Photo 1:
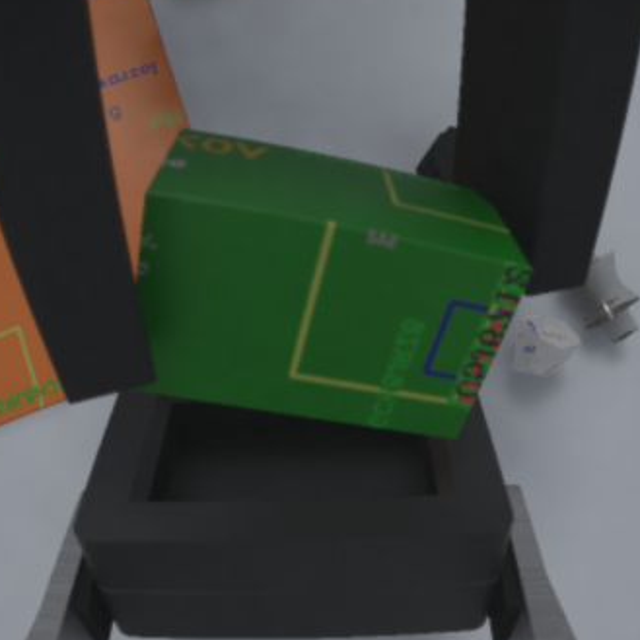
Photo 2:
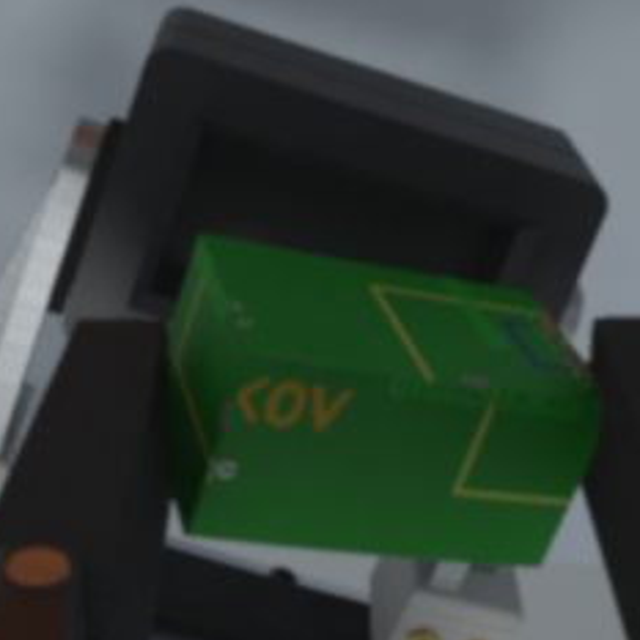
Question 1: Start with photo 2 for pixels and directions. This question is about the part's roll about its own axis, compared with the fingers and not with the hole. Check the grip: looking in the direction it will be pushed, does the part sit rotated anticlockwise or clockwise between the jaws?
It sits rotated clockwise between the jaws.
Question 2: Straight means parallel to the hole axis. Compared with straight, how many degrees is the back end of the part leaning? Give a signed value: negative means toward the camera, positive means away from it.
+7°
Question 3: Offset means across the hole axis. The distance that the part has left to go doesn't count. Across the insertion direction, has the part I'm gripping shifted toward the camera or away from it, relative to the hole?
It has shifted away from the camera.
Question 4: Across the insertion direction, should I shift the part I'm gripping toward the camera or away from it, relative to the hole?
I should shift it toward the camera.
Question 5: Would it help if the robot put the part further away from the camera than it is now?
No
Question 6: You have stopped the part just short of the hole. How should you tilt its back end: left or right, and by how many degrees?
Left, 13°
